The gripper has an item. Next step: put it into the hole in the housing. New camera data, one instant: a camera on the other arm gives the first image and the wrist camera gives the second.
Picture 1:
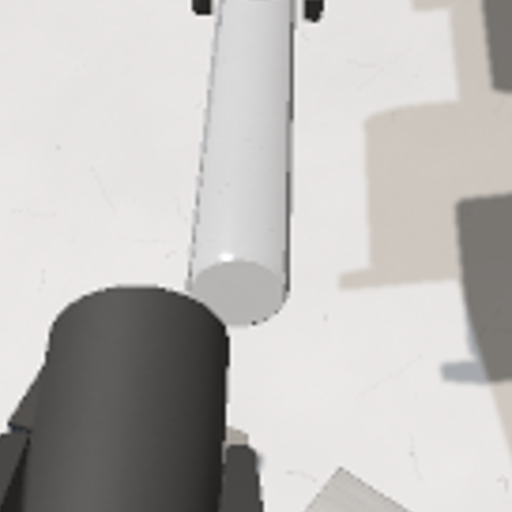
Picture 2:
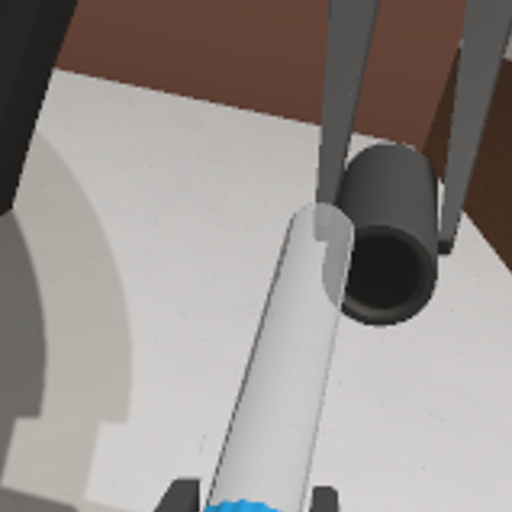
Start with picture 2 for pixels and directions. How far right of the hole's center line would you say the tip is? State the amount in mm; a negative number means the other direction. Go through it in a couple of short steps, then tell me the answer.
Tip at [321, 230], hole at [379, 275]
Gap along the axis ≈ 0.7 mm
Pushed straight in, it lands at [322, 228]
Its miss has a component of 64.6 px left
Scale that way ≈ 5.7 px/mm
Offset = 64.6 / 5.7 = 11.3 mm
So: -11.3
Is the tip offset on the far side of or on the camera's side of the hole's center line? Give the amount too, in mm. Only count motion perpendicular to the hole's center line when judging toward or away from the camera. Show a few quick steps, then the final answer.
Picture 2: tip at [321, 230], hole at [379, 275]
Picture 1: tip at [237, 294], hole at [140, 341]
Let g be the gap along the axis, d the offset away from picture 2's camera, and s the offset to the right in picture 2
s ≈ -11.3 mm
In picture 2 it looks -6.8 mm out along the axis: 0.45 g + 0.89 d + 0.05 s = -6.8
In picture 1 it looks 5.9 mm out along the axis: 0.79 g - 0.6 d - 0.09 s = 5.9
Solving: g = 0.6 mm, d = -7.3 mm
So: 7.3 mm to the camera's side
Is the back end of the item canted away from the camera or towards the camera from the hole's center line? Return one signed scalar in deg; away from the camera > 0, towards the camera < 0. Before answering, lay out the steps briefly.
Tip at [321, 230]
50 mm back along its center line: [276, 416]
If it were straight, that would be at [283, 386]
The difference has a component of 31.9 px away from the camera
At about 6.48 px/mm, that's 31.9 / 6.48 = 4.9 mm
Its back end leans asin(4.9 / 50) = 6° that way, so its tip points towards the camera
So: 6
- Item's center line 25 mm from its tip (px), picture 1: [246, 154]
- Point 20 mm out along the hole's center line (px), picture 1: [155, 212]
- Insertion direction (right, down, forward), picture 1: [0.05, 0.60, -0.80]
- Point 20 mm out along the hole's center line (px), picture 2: [372, 332]
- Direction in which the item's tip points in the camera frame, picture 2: [0.01, -0.40, 0.92]
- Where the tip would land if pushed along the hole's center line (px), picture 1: [237, 298]
